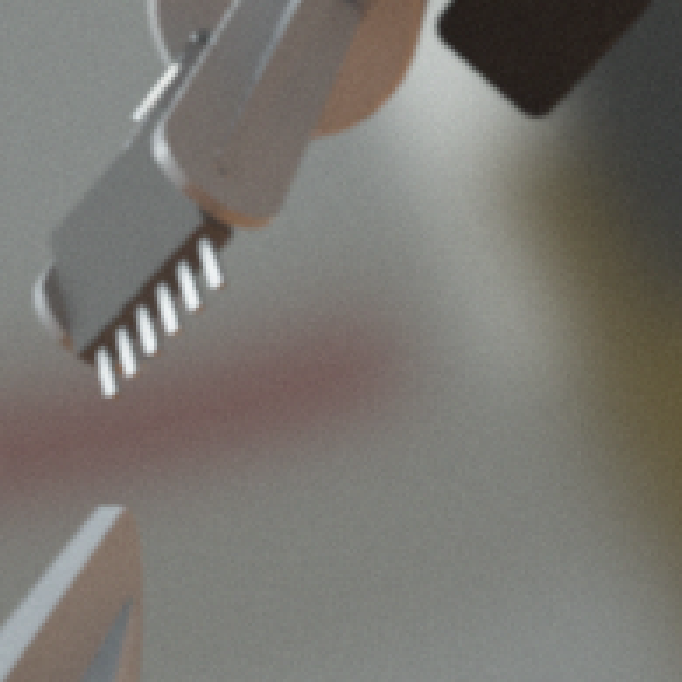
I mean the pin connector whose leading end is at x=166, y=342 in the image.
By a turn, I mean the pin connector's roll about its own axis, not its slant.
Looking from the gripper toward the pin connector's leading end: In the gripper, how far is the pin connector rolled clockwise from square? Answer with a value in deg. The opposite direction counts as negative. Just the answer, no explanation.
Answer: -3
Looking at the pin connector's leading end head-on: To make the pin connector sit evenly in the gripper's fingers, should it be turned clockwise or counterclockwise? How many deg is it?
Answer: Counterclockwise, 3 degrees
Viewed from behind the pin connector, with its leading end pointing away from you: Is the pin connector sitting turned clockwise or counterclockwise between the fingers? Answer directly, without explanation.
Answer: Counterclockwise
